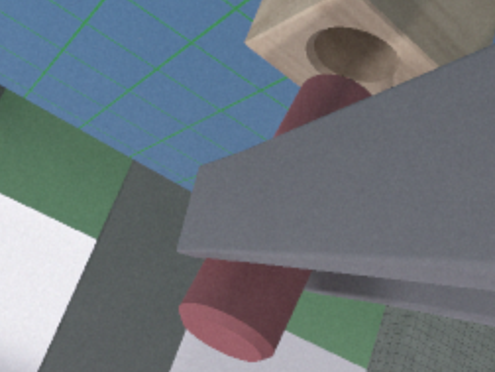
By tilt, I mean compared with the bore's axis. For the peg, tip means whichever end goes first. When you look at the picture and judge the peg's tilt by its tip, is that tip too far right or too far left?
The tip is too far right.
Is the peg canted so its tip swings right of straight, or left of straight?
Right
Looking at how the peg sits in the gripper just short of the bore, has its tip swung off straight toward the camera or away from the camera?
Its tip has swung 10° away from the camera.
